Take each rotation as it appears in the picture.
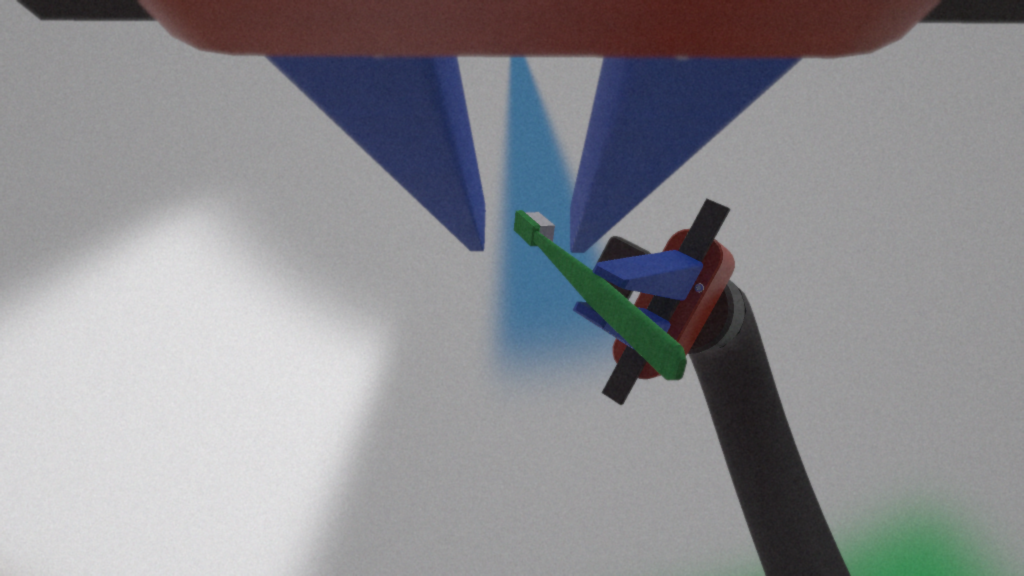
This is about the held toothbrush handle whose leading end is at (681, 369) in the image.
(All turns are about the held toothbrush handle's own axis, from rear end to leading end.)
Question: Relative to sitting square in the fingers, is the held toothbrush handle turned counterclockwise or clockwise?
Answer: Counterclockwise

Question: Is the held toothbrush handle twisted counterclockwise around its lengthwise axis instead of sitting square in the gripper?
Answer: Yes
